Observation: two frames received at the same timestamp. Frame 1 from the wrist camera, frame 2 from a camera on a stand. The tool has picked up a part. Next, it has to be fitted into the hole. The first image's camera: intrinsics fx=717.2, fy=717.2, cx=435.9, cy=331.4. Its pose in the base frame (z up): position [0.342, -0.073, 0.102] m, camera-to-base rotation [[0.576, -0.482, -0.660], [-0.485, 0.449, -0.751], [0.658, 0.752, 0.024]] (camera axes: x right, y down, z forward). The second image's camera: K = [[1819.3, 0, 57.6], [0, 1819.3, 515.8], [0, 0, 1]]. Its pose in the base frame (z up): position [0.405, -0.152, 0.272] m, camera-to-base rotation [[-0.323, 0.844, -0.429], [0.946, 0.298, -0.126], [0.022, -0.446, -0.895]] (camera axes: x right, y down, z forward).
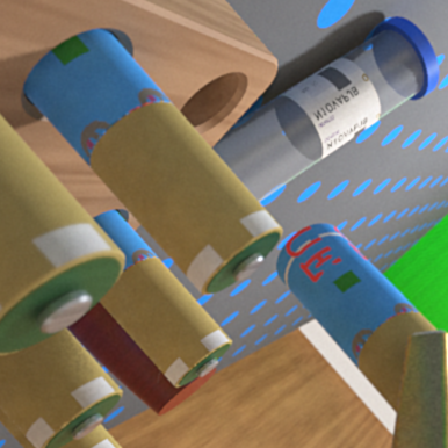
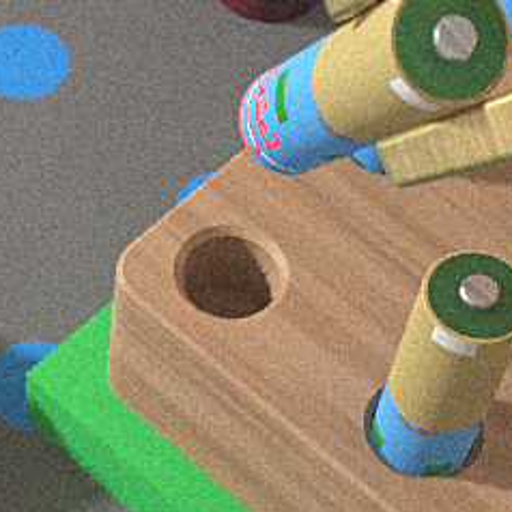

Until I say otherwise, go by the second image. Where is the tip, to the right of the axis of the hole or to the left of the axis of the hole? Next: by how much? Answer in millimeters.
right, 3.8 mm
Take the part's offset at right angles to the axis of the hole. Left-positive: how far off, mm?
-3.8 mm
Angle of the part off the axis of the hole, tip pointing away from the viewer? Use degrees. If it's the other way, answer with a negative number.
26
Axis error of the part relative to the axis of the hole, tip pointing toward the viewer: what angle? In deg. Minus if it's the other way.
-26
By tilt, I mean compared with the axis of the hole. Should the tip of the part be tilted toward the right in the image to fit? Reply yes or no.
yes
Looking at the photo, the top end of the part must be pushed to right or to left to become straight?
left
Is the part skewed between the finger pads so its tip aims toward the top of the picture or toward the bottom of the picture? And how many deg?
0°
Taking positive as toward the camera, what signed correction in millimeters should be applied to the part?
+2.6 mm
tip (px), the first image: [308, 254]
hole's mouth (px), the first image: [211, 106]
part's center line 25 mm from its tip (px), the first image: [385, 336]
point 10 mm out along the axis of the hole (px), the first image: [246, 146]
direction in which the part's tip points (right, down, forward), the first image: [-0.61, -0.62, 0.49]
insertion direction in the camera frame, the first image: [-0.66, -0.75, -0.02]
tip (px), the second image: [288, 121]
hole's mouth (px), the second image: [231, 272]
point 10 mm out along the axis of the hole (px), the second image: [238, 233]
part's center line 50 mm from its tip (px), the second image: [452, 39]
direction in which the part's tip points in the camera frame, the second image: [-0.23, -0.04, 0.97]
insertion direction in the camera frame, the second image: [-0.02, 0.45, 0.89]
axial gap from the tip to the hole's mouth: 33.0 mm
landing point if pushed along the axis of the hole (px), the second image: [259, 262]
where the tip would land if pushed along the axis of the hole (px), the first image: [192, 121]
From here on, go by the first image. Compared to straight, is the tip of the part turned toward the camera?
No
